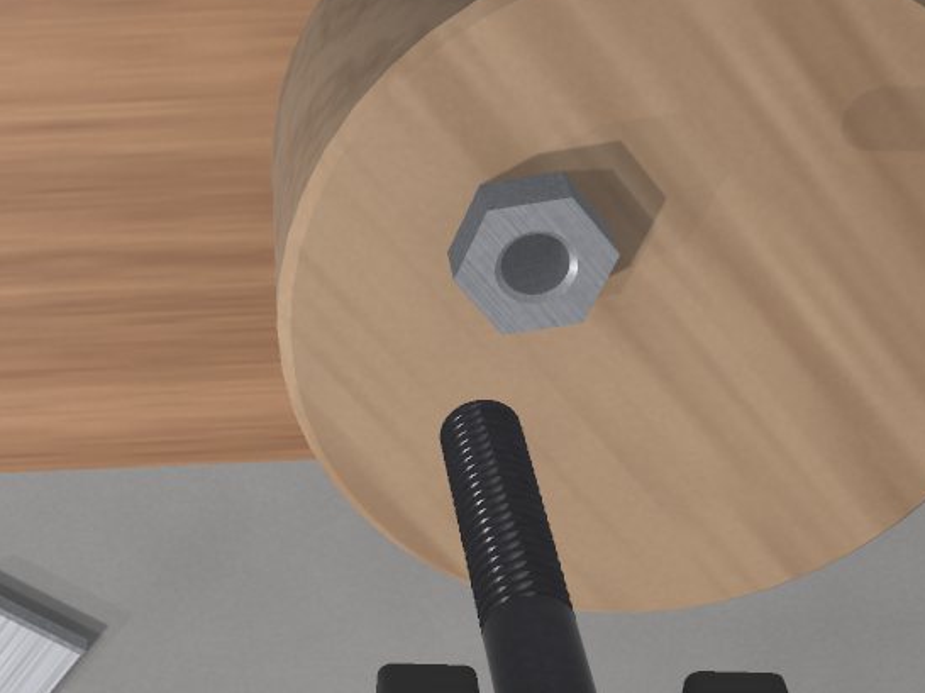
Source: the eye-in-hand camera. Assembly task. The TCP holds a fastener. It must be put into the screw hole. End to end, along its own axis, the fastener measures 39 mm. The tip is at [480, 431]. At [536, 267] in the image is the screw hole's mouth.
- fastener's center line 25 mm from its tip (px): [541, 679]
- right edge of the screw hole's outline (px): [570, 259]
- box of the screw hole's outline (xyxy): [501, 237, 571, 297]
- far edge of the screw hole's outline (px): [543, 296]
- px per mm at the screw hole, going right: 10.7
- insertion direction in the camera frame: [0.01, -0.53, 0.85]
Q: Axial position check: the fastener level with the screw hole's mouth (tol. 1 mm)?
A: no
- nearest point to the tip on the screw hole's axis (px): [620, 547]
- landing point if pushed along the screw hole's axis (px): [425, 169]
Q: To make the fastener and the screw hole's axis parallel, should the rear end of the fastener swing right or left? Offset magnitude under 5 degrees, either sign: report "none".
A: none
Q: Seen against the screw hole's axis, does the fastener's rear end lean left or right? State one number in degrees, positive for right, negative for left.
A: 1
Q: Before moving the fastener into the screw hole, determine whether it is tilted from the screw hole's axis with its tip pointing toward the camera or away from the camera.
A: toward
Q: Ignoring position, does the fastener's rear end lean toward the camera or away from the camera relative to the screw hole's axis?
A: away
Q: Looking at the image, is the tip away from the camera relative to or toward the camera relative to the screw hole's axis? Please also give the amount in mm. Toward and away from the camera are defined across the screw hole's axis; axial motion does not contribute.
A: toward, 13.1 mm
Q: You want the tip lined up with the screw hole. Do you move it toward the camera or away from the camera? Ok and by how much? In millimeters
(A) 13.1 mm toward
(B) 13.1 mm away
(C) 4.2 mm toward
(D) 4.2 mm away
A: B
